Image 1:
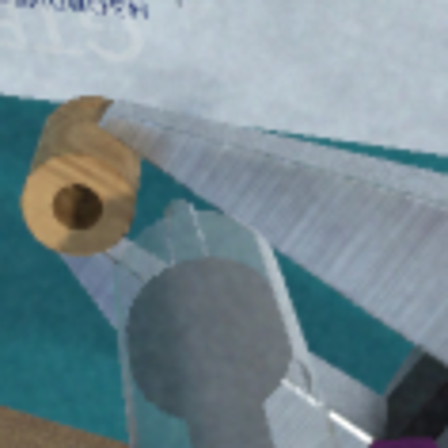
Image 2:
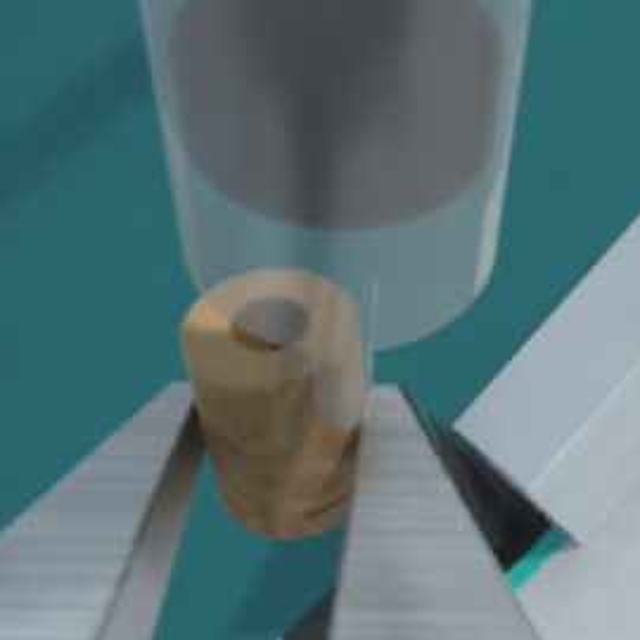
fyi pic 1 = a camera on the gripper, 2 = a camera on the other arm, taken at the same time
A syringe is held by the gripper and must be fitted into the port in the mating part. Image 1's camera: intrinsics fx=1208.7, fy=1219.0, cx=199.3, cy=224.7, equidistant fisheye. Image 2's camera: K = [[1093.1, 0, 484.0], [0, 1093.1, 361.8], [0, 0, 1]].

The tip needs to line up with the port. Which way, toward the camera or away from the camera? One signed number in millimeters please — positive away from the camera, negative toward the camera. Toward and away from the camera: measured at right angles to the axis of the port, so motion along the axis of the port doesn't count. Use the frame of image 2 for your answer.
14.4
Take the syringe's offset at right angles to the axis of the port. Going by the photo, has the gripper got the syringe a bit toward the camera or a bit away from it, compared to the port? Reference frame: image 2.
A bit toward the camera, 14.4 mm.
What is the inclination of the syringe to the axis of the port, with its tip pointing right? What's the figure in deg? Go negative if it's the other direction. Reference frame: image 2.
-3
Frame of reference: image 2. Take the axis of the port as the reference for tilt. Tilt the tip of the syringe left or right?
Right
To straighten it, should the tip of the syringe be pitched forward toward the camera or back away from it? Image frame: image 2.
The tip should be pitched forward toward the camera.
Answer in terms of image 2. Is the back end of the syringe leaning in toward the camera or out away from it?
toward
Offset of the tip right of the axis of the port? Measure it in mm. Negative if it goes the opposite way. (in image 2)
5.4
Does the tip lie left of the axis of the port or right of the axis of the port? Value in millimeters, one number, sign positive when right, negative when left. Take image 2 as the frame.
5.4
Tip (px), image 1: [179, 213]
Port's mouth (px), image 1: [77, 207]
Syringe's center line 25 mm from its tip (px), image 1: [199, 300]
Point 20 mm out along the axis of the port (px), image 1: [61, 275]
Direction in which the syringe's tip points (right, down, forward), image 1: [-0.12, -0.46, 0.88]
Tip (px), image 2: [343, 408]
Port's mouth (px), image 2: [270, 323]
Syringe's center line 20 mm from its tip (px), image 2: [341, 246]
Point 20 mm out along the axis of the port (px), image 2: [240, 148]
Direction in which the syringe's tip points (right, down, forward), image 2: [-0.09, 0.62, 0.78]
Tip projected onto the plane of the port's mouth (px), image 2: [345, 425]
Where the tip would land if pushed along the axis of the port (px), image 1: [180, 206]
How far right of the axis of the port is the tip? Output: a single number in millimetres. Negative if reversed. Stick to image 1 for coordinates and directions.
15.1
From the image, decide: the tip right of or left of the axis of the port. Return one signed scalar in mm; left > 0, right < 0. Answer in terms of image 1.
-15.1
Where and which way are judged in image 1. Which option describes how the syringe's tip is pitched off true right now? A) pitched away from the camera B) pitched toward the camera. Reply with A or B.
A
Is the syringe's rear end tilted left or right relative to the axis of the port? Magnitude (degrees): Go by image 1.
Right, 7°
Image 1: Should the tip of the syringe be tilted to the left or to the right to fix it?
The tip should be tilted to the right.
